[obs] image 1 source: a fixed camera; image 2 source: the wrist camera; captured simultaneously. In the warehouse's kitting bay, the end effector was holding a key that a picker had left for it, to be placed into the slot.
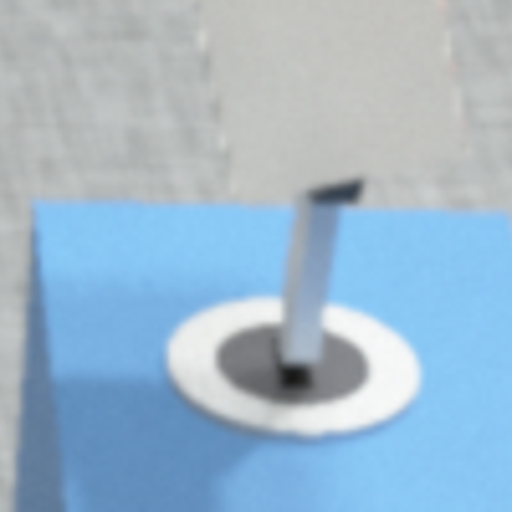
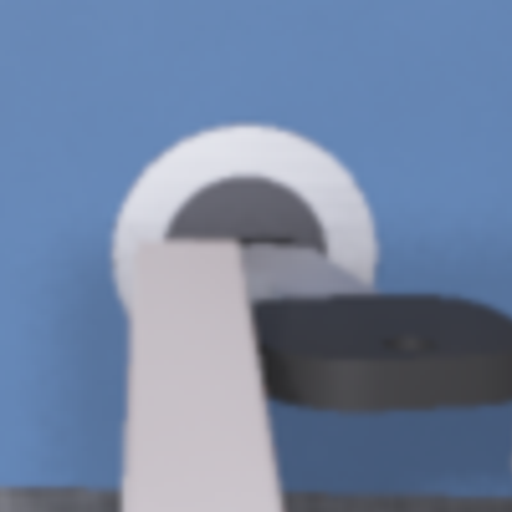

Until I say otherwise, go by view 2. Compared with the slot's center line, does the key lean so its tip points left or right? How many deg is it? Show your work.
Tip at (254, 259)
30 mm back along its center line: (361, 336)
If it were straight, that would be at (287, 335)
The difference has a component of 74.9 px right
At about 13.08 px/mm, that's 74.9 / 13.08 = 5.7 mm
Its rear end leans asin(5.7 / 30) = 11° that way, so its tip points left
Answer: Left, 11 degrees
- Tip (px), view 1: (295, 352)
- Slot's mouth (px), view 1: (292, 363)
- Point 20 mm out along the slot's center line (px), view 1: (312, 178)
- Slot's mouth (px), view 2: (244, 255)
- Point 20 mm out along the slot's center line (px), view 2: (264, 302)
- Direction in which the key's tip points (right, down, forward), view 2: [-0.19, -0.19, 0.96]
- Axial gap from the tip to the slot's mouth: 1.7 mm
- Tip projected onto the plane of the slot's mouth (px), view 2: (252, 256)
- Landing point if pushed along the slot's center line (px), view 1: (293, 368)
